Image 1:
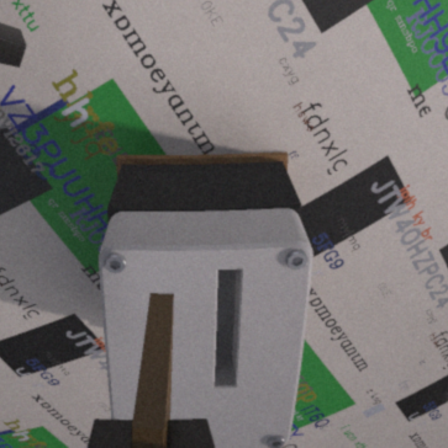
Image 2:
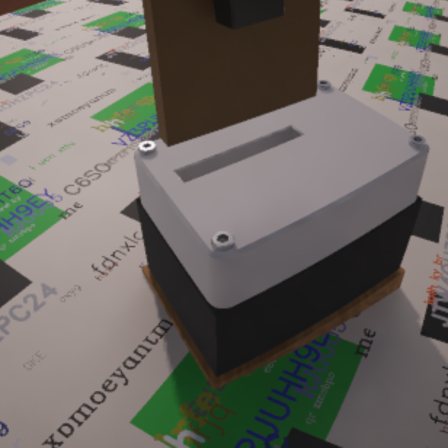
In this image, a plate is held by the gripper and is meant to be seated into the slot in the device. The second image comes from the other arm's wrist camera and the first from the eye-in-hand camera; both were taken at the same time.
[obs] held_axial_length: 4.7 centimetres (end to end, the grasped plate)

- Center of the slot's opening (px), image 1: x=227, y=333
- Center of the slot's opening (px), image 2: x=242, y=152
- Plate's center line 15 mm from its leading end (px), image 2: x=242, y=67
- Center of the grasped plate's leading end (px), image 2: x=243, y=115
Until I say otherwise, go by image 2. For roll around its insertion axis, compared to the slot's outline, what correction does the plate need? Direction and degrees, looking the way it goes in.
Counterclockwise 1.5°
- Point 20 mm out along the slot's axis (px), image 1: x=230, y=372
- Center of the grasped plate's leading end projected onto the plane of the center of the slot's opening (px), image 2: x=243, y=194
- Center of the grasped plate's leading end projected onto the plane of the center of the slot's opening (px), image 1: x=166, y=305
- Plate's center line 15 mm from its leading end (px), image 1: x=157, y=400
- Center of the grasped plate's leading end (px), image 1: x=161, y=363
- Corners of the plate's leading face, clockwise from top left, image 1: x=150, y=292, x=173, y=293, x=170, y=422, x=149, y=421
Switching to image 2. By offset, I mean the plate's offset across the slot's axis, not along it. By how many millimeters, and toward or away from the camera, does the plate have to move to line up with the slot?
22.9 mm away from the camera.
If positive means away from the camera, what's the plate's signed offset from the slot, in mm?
-22.9 mm
